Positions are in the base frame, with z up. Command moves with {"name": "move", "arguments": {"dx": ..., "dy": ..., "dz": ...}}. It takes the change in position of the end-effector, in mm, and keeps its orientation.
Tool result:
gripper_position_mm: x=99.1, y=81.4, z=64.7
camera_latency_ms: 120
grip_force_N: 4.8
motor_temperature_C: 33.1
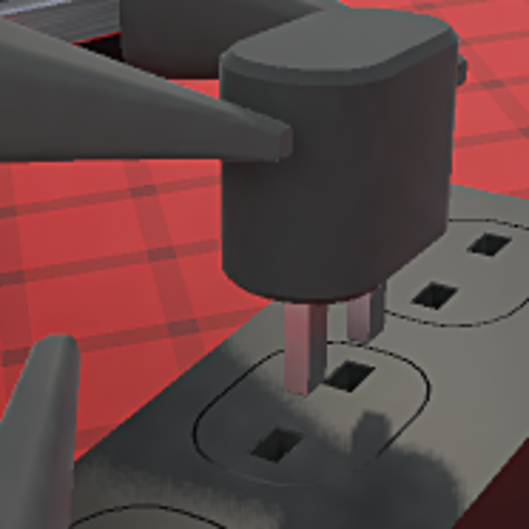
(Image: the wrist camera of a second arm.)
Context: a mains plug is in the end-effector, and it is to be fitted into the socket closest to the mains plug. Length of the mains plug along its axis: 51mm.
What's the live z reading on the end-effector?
64.7 mm
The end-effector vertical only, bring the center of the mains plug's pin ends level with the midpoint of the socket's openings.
{"name": "move", "arguments": {"dx": 0.0, "dy": 0.0, "dz": -11.3}}
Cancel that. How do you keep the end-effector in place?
{"name": "move", "arguments": {"dx": 0.0, "dy": 0.0, "dz": 0.0}}
